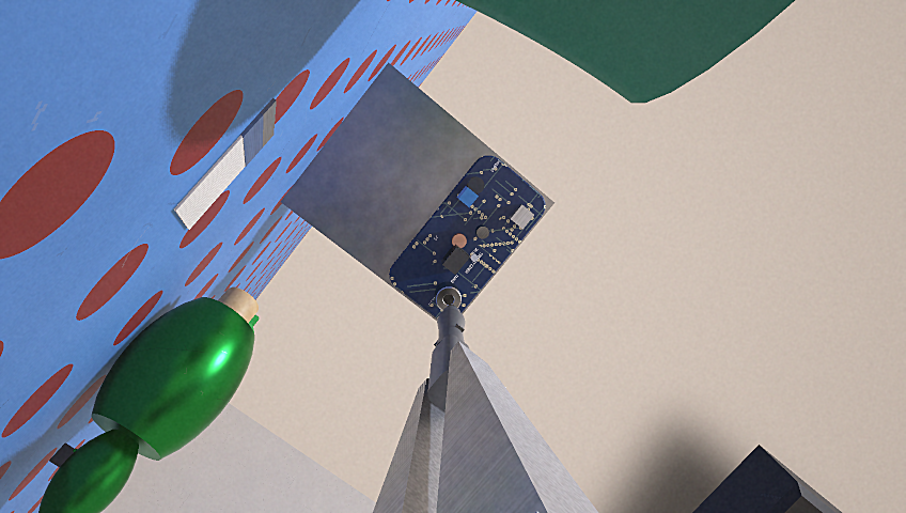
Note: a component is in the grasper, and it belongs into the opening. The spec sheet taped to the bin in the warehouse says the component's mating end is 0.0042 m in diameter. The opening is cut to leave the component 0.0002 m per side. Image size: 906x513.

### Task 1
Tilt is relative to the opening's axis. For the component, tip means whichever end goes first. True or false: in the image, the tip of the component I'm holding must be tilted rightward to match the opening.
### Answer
False

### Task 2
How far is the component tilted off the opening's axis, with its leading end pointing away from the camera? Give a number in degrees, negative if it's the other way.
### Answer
1

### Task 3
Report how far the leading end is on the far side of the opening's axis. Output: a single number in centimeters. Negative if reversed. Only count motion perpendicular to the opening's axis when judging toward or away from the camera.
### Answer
0.2

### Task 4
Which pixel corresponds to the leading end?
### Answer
(451, 309)

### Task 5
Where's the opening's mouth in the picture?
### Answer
(448, 299)

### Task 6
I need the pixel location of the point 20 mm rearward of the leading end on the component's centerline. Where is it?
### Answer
(451, 323)

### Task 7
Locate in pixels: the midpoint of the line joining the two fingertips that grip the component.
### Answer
(452, 373)

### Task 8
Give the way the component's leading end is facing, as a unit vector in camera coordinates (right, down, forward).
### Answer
[0.00, -0.18, 0.98]

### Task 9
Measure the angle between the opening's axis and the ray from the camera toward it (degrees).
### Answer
15°

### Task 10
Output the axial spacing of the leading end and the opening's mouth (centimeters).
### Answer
0.9 cm

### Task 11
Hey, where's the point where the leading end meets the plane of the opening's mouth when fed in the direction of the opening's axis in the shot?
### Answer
(449, 303)

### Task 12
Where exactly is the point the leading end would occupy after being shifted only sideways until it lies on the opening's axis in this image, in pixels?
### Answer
(450, 305)

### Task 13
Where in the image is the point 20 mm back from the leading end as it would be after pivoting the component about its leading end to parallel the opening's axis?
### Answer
(455, 323)
